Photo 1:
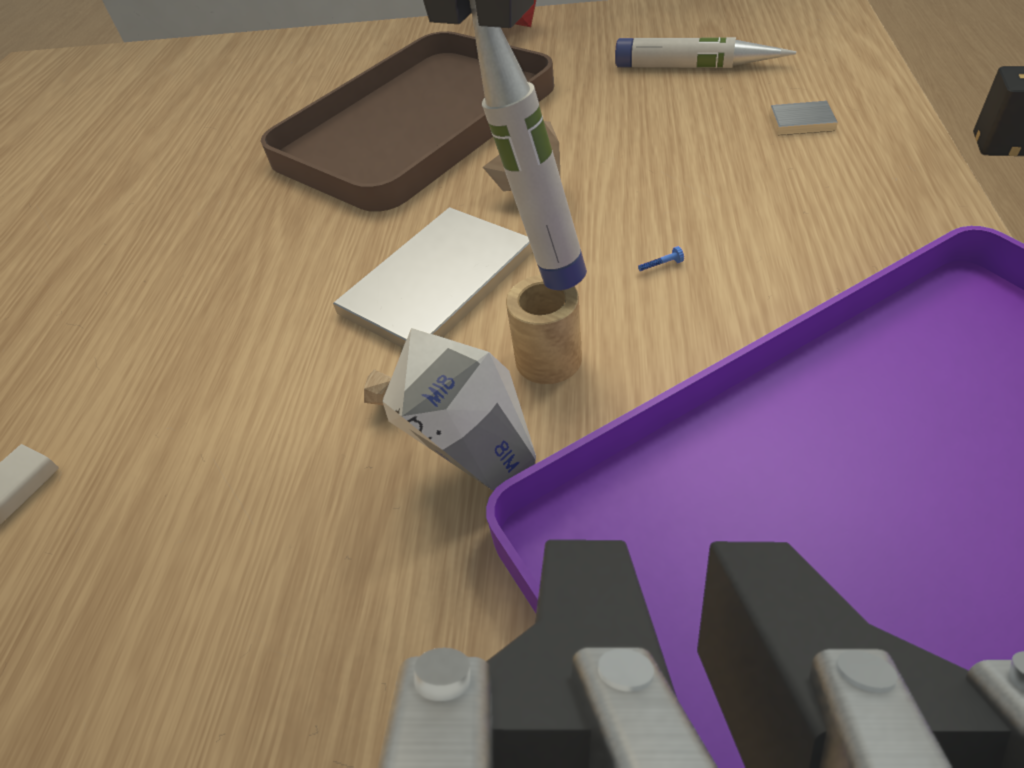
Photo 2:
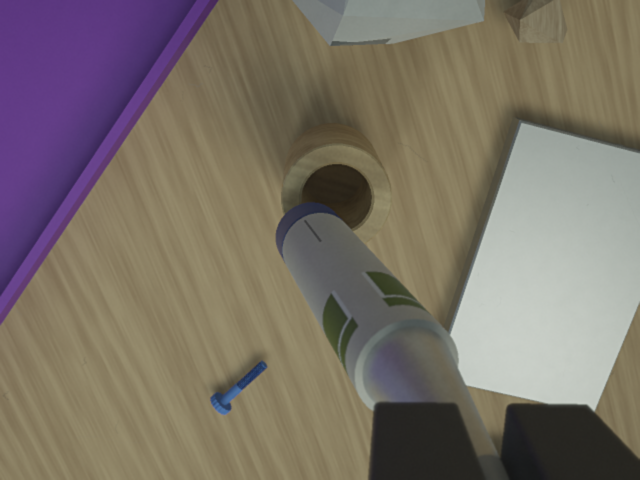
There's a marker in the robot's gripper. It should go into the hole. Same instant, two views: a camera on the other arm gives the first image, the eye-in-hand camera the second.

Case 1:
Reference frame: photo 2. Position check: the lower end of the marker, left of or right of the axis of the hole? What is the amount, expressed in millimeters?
7.4 mm left
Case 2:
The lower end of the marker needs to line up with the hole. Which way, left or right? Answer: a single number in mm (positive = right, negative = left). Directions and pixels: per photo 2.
7.4
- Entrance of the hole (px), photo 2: (336,199)
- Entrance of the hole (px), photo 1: (542,298)
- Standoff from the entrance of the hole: 5.2 mm
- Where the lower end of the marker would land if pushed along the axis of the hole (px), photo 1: (566,288)
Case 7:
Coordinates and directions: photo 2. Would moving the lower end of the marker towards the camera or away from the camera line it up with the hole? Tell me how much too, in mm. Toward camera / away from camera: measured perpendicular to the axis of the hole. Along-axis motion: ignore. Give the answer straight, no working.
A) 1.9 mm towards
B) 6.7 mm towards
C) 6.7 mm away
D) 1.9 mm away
B
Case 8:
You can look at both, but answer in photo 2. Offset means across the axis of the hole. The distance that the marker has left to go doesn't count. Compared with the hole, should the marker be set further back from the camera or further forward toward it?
Further forward
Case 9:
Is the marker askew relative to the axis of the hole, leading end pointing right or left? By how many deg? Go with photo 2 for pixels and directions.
12° left
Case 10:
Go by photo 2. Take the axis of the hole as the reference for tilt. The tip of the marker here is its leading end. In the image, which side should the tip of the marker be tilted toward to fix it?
Right
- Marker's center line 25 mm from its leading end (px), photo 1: (547,219)
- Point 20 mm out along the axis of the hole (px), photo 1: (537,255)
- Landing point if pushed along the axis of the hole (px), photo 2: (308,228)
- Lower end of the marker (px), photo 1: (565,277)
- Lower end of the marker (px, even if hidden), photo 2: (308,234)
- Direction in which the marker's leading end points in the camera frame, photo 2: [-0.23, -0.30, 0.93]
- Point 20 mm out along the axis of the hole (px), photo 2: (340,222)
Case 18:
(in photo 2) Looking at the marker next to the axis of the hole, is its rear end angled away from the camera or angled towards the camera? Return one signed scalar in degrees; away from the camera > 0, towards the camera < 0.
1
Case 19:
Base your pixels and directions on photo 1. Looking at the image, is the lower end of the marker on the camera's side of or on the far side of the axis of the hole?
Far side
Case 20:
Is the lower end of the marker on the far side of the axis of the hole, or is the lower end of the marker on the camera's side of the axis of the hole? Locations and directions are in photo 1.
Far side
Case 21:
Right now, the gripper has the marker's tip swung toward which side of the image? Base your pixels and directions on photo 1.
Right
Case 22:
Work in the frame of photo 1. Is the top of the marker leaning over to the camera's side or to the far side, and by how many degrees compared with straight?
To the far side, 5 degrees.
